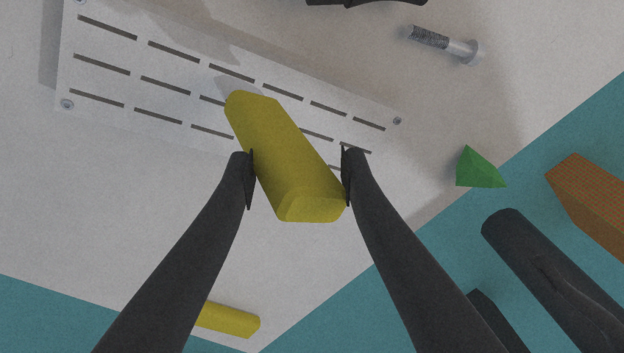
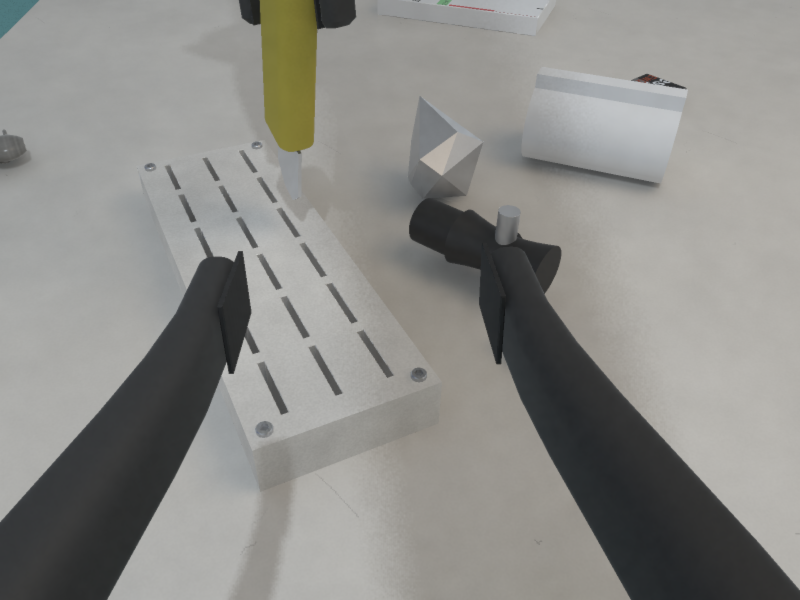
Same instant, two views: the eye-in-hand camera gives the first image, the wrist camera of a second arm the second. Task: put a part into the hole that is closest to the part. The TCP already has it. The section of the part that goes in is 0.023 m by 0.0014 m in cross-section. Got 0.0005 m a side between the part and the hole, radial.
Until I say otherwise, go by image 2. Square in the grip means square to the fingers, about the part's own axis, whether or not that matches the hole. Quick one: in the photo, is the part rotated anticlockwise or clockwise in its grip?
It's rotated clockwise in its grip.

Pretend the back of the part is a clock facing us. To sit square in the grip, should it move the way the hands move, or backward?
It should move backward, 28°.

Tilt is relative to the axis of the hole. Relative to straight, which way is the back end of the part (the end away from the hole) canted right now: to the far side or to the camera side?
Camera side

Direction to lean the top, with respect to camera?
Away from the camera.

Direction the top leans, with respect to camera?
Toward the camera.

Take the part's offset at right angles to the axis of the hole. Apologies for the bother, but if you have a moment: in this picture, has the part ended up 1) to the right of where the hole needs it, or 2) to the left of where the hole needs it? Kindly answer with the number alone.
1

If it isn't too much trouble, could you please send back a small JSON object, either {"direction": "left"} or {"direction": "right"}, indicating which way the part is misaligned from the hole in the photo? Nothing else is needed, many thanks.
{"direction": "right"}

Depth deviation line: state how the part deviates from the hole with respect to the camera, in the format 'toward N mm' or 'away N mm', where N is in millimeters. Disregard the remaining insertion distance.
away 1.1 mm

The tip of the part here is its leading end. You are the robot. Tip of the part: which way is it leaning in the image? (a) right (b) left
b

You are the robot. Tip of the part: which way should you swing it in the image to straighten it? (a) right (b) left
a

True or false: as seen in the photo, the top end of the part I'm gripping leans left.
False
